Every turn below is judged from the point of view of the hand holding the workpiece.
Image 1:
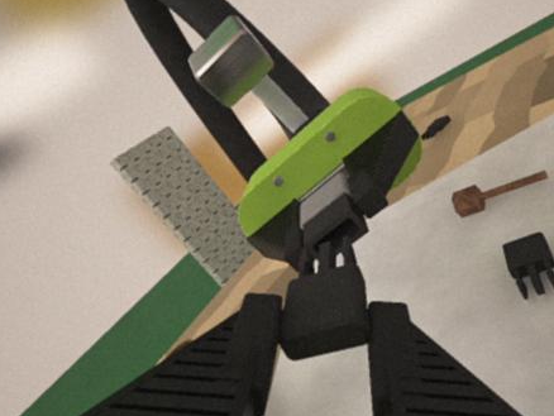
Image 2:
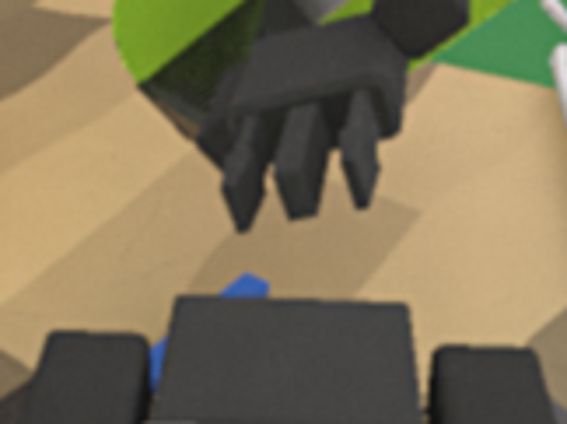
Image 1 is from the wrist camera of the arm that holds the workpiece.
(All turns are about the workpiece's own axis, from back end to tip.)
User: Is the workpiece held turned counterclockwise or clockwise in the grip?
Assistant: Counterclockwise
